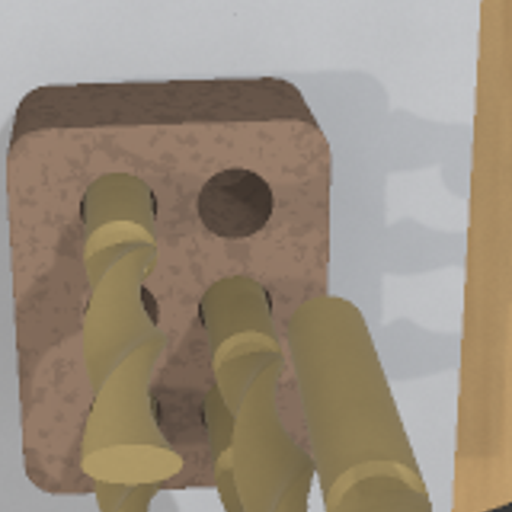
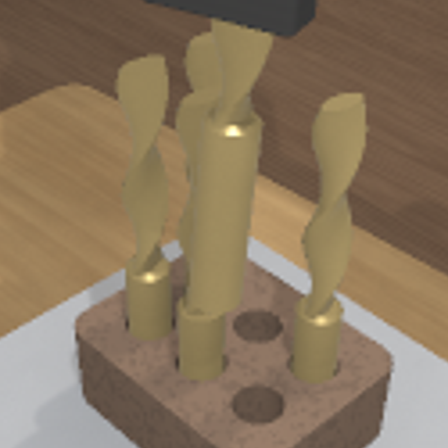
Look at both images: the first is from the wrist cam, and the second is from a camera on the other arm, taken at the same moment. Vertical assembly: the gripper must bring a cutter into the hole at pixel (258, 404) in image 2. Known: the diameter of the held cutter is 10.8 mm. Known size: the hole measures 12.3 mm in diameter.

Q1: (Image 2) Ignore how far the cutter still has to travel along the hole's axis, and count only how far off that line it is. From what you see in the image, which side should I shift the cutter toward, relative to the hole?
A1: The right
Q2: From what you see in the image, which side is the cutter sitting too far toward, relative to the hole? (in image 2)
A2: The left
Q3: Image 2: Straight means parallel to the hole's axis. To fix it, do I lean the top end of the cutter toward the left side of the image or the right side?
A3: Left side
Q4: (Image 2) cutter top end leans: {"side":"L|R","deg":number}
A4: {"side":"R","deg":3.3}
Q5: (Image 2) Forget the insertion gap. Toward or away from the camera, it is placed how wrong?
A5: Too much toward the camera
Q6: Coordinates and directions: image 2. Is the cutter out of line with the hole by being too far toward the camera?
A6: Yes
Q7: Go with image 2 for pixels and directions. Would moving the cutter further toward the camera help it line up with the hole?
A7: No
